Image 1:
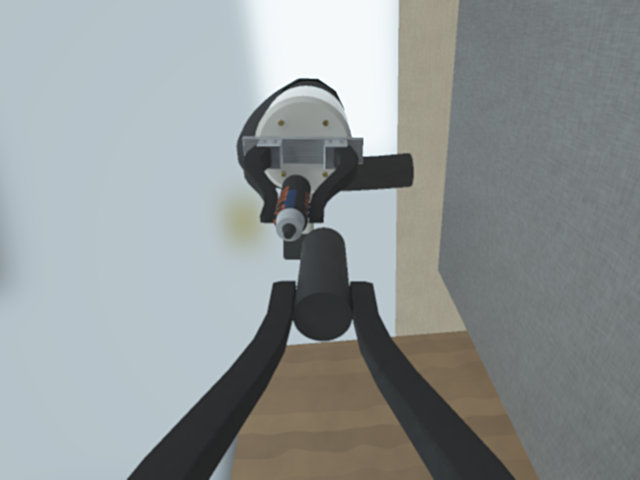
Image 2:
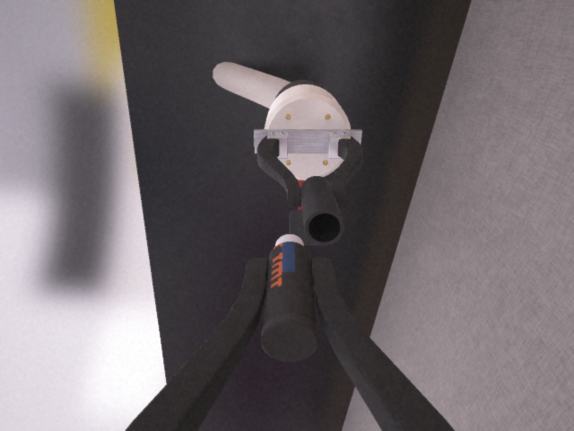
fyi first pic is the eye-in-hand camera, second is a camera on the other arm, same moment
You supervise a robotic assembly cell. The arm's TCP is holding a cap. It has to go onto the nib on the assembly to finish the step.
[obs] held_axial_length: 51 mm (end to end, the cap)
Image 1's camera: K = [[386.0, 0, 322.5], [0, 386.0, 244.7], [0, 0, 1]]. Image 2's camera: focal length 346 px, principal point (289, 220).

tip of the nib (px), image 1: (288, 235)
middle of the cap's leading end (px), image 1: (323, 246)
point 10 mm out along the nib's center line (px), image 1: (286, 246)
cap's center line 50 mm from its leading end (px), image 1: (322, 315)
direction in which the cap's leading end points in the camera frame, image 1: [0.01, -0.43, 0.90]
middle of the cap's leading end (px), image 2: (324, 228)
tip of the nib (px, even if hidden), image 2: (289, 239)
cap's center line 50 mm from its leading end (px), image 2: (316, 191)
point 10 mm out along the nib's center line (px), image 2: (289, 228)
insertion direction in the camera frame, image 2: [0.00, 0.47, -0.88]
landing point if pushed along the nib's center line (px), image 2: (326, 237)
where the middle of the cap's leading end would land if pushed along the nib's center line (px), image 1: (323, 238)
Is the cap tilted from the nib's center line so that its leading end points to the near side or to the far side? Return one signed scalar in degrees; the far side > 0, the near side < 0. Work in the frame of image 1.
4
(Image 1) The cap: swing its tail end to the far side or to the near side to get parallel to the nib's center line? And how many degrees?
far side, 4°
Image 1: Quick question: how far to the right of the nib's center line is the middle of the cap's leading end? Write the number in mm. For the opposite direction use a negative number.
16.1
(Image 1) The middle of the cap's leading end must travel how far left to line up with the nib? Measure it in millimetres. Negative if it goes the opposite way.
16.1
